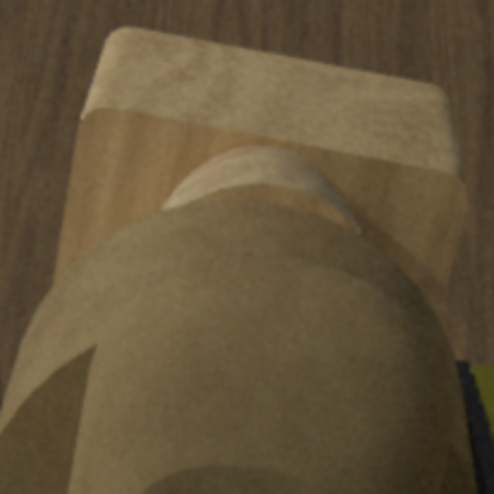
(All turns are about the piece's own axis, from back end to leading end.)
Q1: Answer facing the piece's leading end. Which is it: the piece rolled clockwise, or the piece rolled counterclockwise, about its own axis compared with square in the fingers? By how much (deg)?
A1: counterclockwise, 10°
